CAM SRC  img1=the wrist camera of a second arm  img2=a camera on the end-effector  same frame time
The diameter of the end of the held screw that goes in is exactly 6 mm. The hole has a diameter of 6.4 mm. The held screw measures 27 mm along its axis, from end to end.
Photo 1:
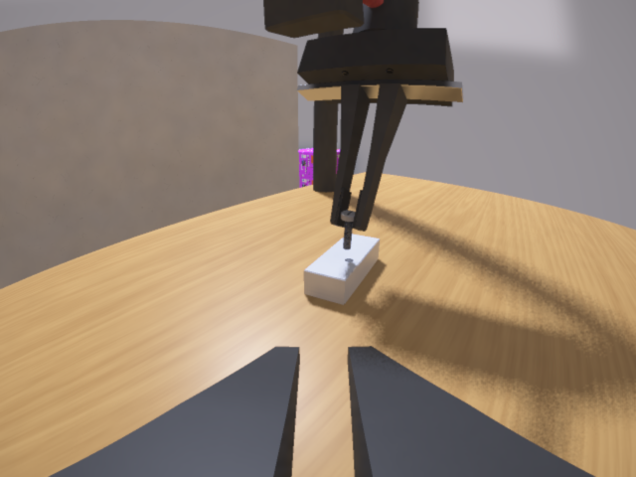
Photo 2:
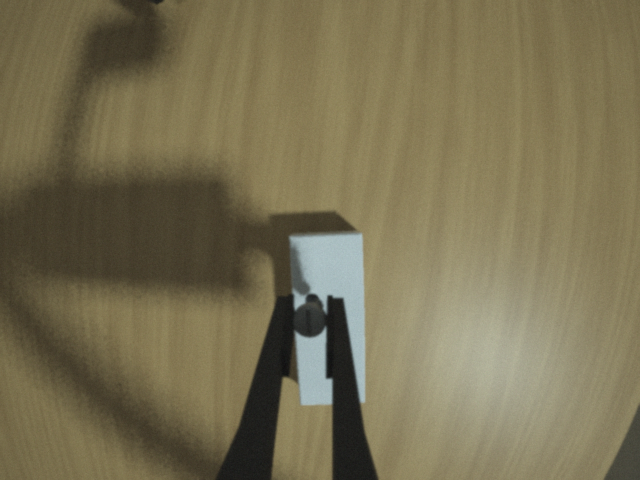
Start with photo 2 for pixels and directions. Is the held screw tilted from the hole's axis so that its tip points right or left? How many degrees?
Right, 4°

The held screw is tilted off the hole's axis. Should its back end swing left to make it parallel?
No

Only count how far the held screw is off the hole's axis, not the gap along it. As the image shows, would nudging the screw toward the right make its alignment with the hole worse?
Yes

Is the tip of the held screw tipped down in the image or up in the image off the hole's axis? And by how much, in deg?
Down, 4°

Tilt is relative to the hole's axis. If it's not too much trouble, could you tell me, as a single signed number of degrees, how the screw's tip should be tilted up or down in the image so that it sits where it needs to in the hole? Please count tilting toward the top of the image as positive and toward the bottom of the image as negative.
+4°

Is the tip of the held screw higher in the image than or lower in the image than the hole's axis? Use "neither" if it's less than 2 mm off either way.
neither

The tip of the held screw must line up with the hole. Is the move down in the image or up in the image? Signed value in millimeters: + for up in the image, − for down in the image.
-0.3
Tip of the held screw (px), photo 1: (346, 248)
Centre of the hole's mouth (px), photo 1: (349, 260)
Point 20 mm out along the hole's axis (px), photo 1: (350, 234)
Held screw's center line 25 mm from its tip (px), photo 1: (349, 215)
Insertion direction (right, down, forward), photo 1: [0.01, 0.92, 0.38]
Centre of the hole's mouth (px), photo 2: (312, 300)
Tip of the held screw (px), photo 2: (316, 305)
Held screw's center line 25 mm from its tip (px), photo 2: (309, 320)
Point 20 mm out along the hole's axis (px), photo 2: (310, 313)
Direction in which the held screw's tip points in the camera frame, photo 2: [0.09, -0.01, 1.00]
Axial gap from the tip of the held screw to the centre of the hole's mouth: 9.3 mm
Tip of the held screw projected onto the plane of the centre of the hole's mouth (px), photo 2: (317, 299)
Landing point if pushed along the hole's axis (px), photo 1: (346, 259)
